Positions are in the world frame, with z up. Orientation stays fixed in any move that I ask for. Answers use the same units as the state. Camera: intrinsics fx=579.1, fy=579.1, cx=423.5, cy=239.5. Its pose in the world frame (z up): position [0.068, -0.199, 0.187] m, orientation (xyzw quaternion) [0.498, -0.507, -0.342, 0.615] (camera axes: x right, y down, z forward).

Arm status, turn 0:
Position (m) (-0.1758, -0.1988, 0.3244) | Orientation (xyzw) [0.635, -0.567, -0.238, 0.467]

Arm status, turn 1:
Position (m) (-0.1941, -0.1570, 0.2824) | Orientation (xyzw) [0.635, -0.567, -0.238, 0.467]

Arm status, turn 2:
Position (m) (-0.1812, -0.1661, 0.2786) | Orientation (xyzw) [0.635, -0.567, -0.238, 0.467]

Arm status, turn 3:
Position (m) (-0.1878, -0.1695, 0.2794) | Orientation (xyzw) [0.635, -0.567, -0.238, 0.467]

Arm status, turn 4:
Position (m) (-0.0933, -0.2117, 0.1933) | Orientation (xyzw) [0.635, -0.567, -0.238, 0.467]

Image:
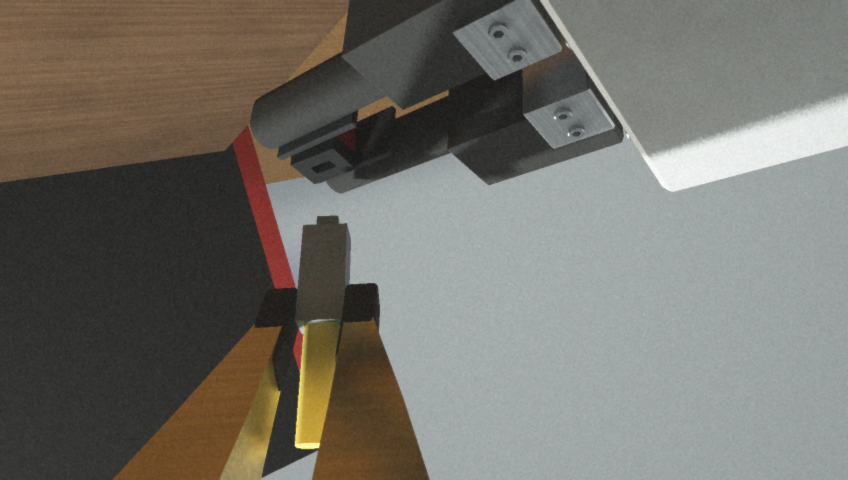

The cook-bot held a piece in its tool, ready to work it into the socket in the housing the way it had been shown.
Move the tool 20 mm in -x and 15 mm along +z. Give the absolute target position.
(-0.1133, -0.2117, 0.2083)
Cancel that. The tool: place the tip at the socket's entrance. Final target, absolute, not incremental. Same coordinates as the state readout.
(-0.0920, -0.2144, 0.1785)
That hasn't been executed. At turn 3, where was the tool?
(-0.1878, -0.1695, 0.2794)
